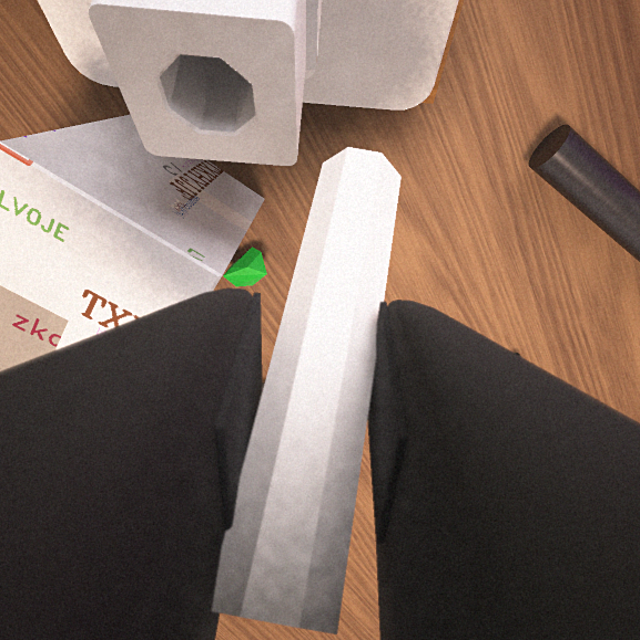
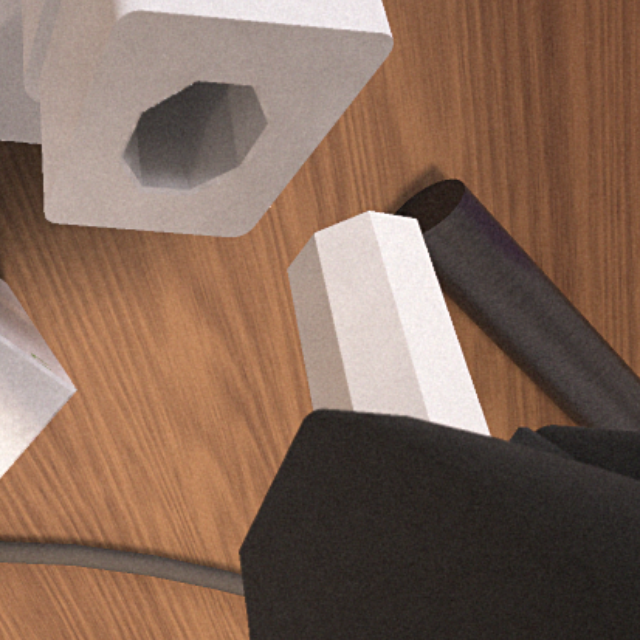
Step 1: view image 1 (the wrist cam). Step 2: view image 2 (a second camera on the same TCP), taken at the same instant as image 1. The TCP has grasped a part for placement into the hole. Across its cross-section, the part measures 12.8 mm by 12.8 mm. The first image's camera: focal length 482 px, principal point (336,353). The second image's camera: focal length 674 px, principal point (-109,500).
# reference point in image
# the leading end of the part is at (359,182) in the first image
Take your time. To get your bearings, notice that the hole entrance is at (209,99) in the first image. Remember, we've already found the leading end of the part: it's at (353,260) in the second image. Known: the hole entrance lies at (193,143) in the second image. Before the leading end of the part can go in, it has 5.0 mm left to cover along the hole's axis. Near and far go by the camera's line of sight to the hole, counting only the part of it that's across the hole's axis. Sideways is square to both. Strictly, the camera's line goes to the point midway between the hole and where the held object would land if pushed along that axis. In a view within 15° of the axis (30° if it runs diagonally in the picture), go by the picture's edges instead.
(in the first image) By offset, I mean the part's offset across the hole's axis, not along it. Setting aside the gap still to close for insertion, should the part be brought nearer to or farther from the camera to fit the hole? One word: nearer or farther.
nearer
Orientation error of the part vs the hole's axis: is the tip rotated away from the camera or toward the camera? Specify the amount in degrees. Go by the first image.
Away, 9 degrees
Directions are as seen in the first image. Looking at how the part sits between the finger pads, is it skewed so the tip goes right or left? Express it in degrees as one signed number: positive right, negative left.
7
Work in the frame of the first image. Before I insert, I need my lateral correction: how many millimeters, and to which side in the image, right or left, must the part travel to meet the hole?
24.6 mm, left
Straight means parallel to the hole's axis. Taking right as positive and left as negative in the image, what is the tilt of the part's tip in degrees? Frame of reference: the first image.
8°
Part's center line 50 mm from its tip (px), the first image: (301,477)
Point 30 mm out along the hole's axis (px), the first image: (176,276)
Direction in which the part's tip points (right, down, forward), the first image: [0.16, -0.86, 0.49]
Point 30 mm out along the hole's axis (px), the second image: (228,392)
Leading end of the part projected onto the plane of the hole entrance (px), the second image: (346,227)
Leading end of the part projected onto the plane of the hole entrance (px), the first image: (360,158)
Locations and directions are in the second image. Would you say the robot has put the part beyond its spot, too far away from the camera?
Yes
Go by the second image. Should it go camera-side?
Yes.
